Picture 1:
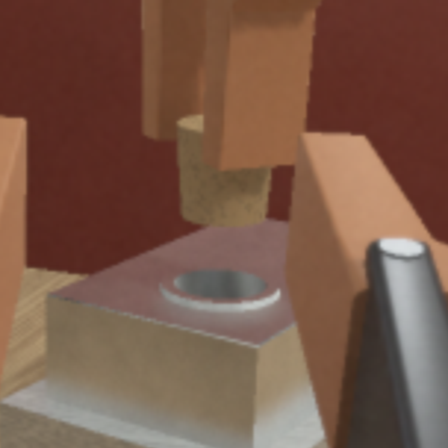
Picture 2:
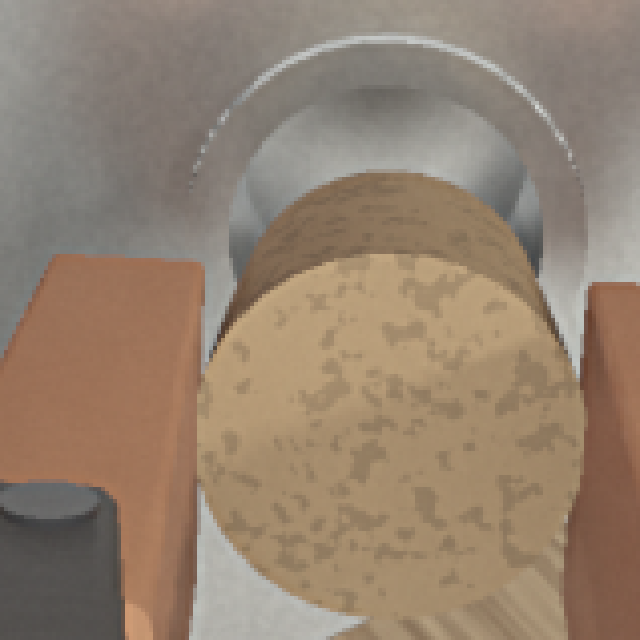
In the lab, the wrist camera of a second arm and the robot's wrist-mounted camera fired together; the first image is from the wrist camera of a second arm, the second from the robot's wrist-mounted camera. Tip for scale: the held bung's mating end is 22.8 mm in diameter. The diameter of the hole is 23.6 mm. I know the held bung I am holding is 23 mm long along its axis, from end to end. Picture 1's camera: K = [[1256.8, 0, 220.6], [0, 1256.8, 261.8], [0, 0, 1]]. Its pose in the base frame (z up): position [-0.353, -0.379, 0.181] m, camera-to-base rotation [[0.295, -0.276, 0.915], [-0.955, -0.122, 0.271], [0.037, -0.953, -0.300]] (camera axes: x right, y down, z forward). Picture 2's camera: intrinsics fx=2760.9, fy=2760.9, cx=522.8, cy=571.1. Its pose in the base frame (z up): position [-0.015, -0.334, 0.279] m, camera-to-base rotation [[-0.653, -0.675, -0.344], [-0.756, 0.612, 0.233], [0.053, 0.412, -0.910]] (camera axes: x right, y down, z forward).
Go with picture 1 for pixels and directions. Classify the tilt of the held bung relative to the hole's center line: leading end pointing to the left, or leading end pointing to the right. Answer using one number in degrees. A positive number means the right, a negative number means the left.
0
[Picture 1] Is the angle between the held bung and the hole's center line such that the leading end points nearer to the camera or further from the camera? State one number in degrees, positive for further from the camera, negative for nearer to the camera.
0
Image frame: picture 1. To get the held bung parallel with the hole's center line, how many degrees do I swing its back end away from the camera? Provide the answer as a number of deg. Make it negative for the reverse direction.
0
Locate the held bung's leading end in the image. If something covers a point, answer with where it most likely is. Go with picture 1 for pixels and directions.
[223, 215]
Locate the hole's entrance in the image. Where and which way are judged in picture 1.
[220, 283]
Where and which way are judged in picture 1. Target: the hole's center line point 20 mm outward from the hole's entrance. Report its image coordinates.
[223, 207]
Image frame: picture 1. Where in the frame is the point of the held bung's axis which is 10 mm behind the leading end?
[225, 176]
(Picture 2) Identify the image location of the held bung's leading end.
[389, 317]
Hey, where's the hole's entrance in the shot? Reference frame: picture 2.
[386, 240]
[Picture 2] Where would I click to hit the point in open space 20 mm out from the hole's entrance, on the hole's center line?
[389, 329]
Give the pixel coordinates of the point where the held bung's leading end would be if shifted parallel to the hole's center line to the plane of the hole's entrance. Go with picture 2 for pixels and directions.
[387, 239]
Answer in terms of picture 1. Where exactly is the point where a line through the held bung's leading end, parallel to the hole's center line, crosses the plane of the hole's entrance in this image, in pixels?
[220, 283]
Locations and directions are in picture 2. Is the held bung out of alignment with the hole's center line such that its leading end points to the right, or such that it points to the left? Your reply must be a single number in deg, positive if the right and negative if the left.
0
